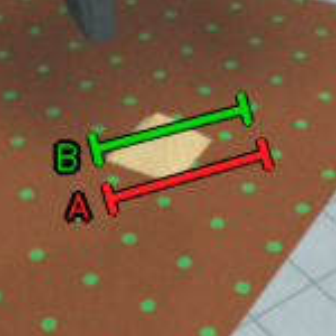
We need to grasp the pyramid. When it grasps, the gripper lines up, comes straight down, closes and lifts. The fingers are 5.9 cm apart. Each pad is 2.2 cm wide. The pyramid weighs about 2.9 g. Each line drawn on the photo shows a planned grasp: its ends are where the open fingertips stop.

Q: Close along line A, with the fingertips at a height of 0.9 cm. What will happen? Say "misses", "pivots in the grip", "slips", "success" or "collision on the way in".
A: misses
